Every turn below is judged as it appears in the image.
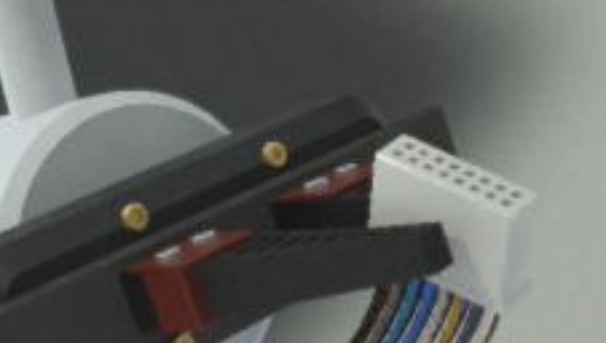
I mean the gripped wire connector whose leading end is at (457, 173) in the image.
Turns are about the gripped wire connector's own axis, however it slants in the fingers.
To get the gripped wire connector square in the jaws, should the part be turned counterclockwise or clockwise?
clockwise
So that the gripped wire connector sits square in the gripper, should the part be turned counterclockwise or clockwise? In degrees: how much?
clockwise, 9°
